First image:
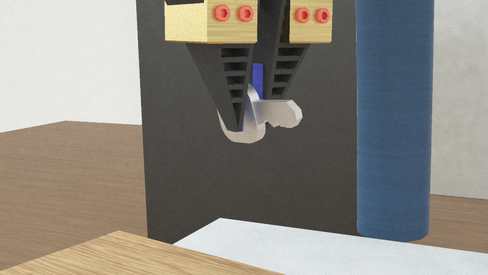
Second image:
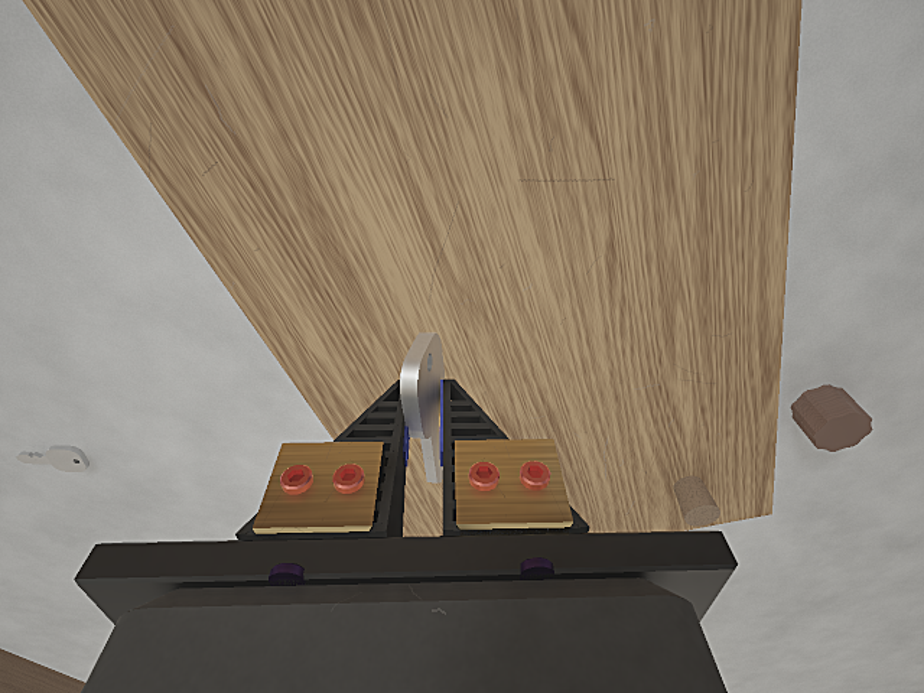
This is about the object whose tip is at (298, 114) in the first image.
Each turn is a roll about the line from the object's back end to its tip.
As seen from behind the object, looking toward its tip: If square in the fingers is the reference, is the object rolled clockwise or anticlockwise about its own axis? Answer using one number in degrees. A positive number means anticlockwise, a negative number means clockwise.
-13
